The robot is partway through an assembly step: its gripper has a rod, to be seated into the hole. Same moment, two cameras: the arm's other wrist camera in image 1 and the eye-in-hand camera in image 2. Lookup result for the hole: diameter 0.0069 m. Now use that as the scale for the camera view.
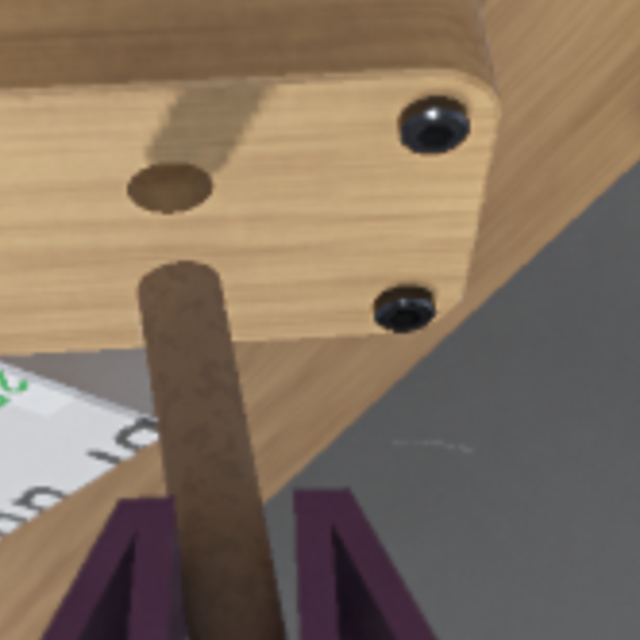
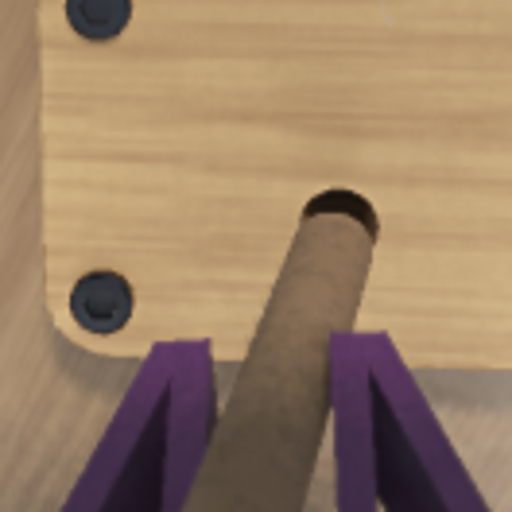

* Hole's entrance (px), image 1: x=170, y=188
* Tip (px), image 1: x=179, y=287
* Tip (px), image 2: x=332, y=251
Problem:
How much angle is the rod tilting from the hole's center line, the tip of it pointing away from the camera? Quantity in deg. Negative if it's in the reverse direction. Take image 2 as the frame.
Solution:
-3
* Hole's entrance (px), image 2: x=338, y=227
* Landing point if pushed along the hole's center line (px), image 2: x=336, y=218
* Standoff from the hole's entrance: 9 mm
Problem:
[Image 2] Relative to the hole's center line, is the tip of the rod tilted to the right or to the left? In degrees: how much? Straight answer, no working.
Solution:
4 deg right
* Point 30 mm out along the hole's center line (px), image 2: x=322, y=355
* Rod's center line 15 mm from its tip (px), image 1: x=206, y=451
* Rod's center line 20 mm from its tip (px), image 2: x=297, y=352
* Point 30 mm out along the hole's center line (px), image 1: x=192, y=527
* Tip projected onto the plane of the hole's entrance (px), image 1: x=172, y=194
